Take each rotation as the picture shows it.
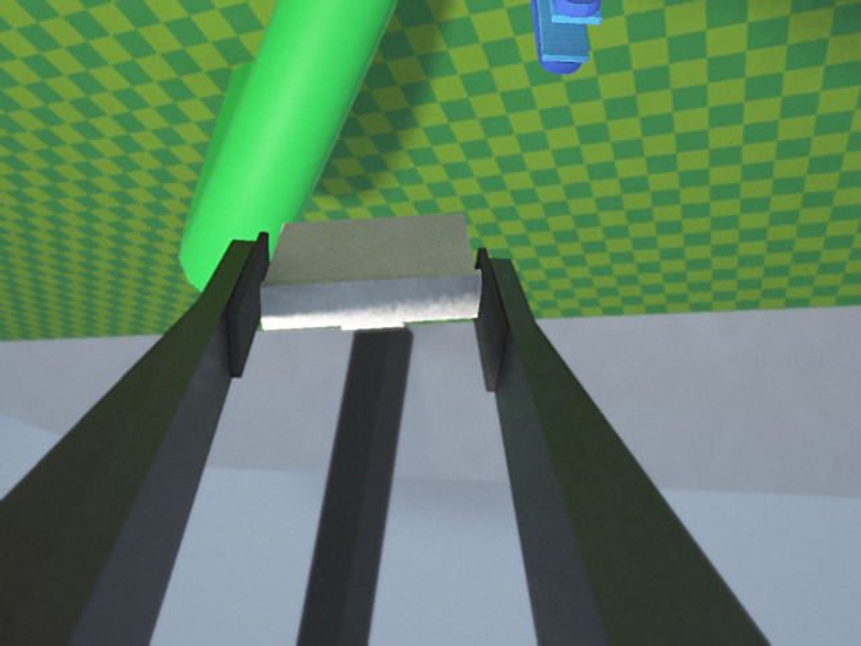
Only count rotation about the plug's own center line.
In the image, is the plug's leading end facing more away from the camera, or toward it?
away

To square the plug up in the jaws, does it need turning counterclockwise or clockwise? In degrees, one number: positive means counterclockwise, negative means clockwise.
-8
